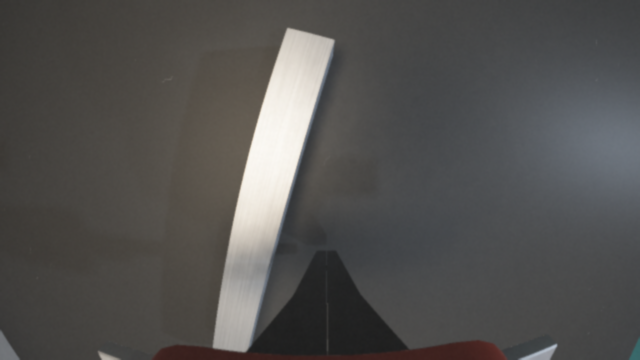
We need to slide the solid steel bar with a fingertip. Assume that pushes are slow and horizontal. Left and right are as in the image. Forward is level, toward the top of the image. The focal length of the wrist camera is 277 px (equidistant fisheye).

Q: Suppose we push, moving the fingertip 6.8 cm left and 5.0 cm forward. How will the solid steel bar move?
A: It slides, and turns counterclockwise by about 25° (seen from above).
